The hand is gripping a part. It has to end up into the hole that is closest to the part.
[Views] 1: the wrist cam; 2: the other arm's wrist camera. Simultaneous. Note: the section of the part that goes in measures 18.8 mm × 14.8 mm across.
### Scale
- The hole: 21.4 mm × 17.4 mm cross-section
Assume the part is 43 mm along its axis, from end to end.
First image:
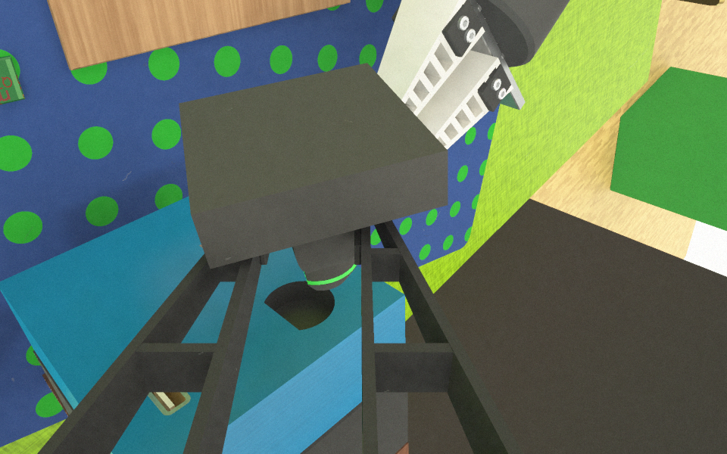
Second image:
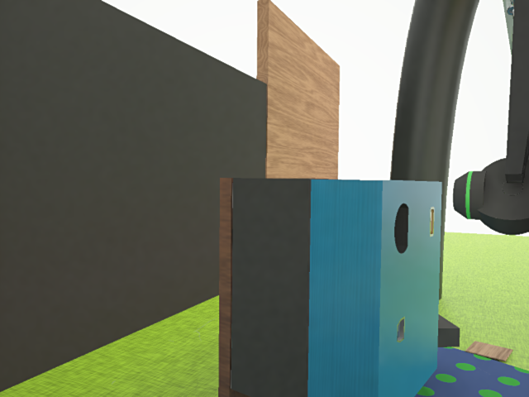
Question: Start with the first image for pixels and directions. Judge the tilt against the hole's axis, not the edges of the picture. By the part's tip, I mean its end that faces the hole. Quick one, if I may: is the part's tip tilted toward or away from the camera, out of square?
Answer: Away

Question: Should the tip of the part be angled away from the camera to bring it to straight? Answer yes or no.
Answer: no

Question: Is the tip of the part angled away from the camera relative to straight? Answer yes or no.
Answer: yes

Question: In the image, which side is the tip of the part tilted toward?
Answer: Right

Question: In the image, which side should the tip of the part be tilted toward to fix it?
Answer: Left

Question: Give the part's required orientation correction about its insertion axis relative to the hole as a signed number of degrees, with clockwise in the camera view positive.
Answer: -27.3°

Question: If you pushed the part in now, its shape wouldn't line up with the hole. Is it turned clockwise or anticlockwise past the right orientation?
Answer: It's turned clockwise past it.

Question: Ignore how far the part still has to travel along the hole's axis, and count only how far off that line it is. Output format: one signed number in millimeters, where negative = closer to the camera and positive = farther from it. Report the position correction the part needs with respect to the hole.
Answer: 12.2

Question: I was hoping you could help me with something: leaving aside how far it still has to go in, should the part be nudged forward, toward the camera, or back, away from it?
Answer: back

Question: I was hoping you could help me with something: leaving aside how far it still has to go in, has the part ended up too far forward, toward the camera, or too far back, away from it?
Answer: forward

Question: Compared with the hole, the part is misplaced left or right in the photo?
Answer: Right
